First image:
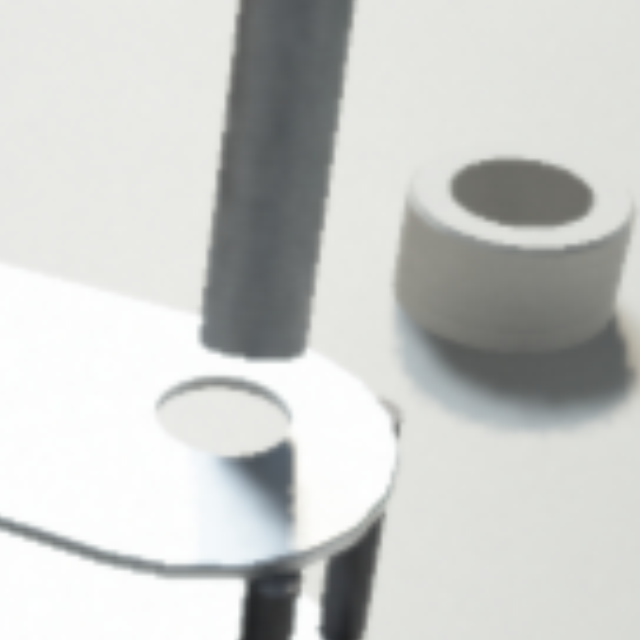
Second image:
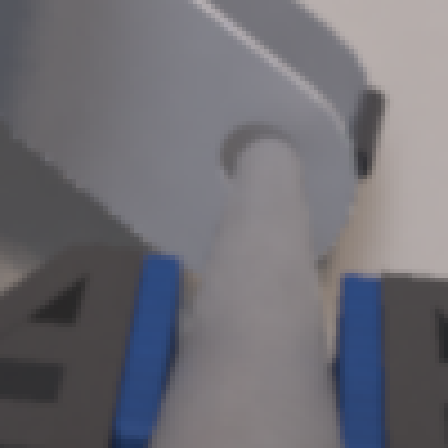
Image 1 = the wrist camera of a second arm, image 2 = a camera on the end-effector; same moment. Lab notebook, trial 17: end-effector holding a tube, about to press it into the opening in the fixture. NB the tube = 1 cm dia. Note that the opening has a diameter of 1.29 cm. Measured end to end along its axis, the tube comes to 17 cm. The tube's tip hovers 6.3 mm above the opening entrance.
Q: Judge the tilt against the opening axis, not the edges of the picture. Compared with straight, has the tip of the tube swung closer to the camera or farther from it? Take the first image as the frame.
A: closer
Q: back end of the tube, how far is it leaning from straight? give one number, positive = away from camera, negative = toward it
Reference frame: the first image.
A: +19°
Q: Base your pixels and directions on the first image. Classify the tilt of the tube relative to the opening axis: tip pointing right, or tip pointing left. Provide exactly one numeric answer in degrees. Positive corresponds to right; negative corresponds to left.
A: -1
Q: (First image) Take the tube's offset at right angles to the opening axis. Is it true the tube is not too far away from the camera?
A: No
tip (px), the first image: (251, 347)
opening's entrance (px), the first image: (223, 413)
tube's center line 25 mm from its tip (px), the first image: (287, 73)
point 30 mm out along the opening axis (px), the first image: (251, 126)
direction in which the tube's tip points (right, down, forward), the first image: [-0.05, 0.94, 0.35]
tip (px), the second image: (269, 172)
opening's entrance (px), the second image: (259, 162)
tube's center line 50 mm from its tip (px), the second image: (265, 215)
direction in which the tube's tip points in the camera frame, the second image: [0.08, 0.05, 1.00]
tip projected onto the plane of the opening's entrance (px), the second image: (275, 155)
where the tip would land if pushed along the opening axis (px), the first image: (245, 403)
